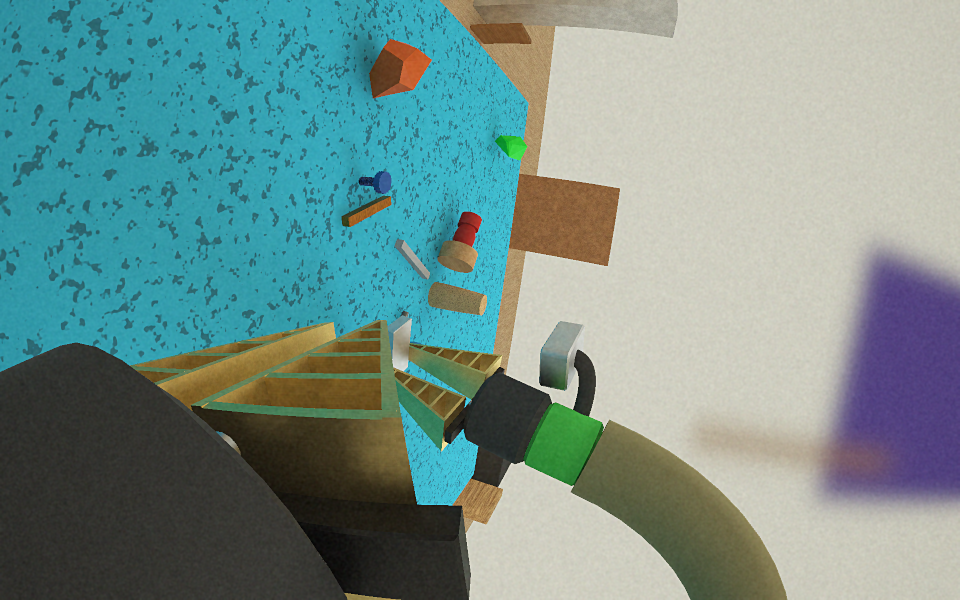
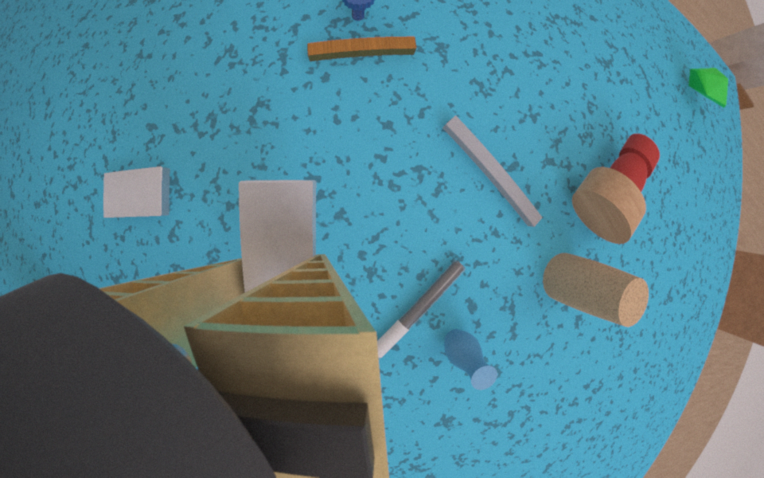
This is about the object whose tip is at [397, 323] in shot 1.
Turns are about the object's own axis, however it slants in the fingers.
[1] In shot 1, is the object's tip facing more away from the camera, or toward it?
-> Toward
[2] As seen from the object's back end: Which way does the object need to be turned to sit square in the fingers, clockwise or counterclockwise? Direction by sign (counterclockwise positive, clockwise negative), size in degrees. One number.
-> 7.0
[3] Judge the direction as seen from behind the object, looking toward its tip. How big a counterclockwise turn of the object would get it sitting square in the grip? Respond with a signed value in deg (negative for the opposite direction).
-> 7.0
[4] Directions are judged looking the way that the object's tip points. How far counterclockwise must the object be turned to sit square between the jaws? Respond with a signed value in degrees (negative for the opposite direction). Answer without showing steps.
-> 7.0
